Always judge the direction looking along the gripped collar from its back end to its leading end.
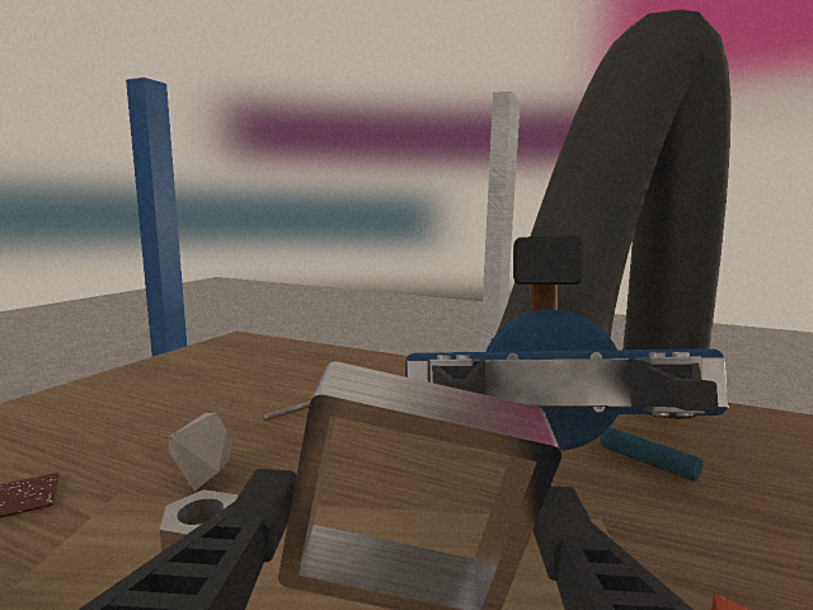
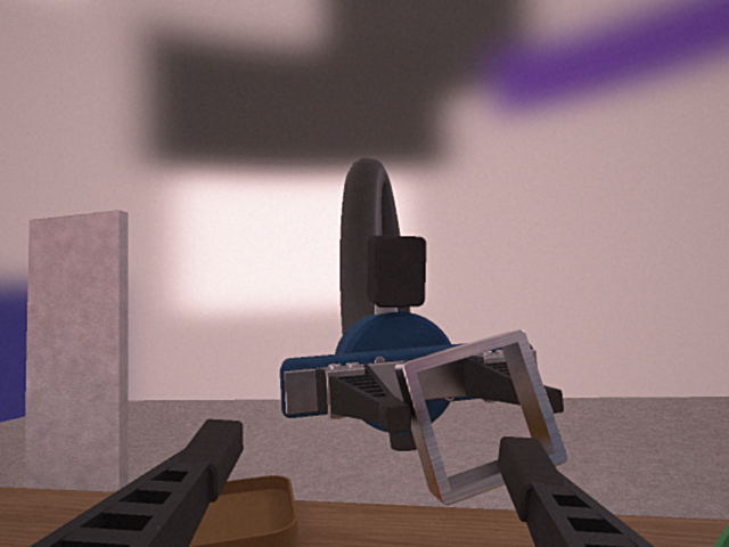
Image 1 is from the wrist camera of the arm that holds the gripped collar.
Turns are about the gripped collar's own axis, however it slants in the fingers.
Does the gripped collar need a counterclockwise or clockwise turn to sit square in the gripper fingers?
counterclockwise
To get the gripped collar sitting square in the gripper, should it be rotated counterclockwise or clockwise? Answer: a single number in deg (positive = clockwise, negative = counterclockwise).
-11
